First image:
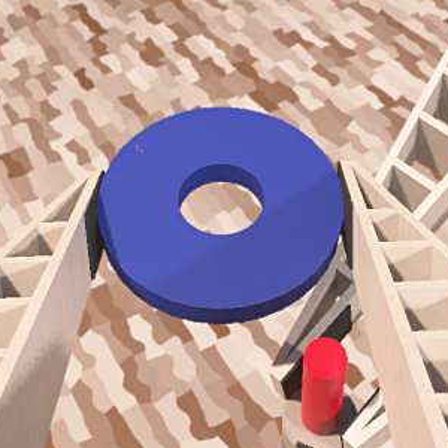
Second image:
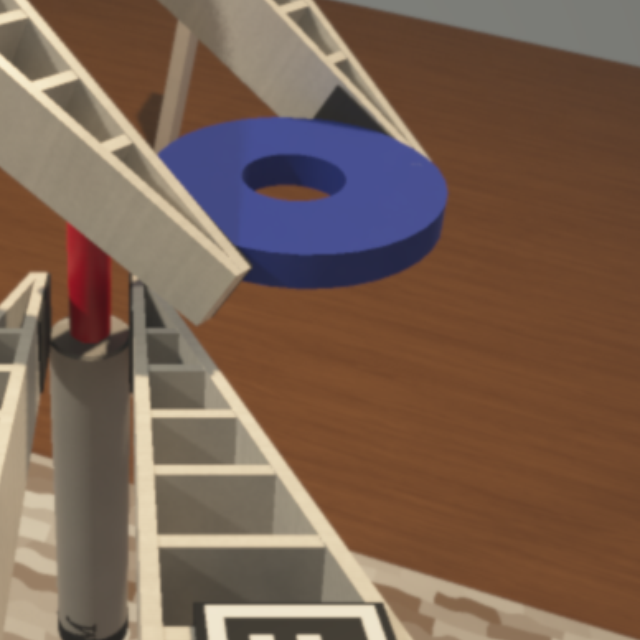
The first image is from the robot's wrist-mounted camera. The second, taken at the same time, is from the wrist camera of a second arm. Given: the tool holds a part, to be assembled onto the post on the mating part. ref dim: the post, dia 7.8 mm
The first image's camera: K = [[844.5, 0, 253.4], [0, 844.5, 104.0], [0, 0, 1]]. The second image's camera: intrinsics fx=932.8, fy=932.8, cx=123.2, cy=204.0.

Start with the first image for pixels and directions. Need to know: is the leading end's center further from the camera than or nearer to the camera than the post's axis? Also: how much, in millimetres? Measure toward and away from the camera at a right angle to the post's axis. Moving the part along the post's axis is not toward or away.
Further, 28.0 mm

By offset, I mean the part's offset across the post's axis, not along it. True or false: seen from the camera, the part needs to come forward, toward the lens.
True

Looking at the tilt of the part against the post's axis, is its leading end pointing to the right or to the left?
Left

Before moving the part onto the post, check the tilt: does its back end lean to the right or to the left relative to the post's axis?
Right

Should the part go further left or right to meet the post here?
right

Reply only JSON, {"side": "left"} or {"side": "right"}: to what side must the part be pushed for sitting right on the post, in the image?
{"side": "right"}

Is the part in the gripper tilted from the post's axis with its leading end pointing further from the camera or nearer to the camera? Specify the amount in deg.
0°

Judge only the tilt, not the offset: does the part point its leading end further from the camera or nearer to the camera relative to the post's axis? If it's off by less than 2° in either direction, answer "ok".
ok
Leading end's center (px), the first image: (221, 215)
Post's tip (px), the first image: (325, 355)
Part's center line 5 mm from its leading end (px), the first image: (221, 200)
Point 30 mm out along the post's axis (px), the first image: (334, 265)
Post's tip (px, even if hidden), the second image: (88, 201)
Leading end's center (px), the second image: (291, 209)
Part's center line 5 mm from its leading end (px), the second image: (293, 181)
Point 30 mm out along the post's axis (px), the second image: (87, 28)
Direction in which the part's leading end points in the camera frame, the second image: [0.03, 0.87, 0.48]
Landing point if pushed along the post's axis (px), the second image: (289, 222)
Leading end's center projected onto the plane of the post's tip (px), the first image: (221, 222)

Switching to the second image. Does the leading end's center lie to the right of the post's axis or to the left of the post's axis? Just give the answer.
Right

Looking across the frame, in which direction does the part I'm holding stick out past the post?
To the right.

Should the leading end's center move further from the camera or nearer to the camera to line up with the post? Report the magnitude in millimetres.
Further, 4.6 mm

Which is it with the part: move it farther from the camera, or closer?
Move it farther from the camera, 4.6 mm.
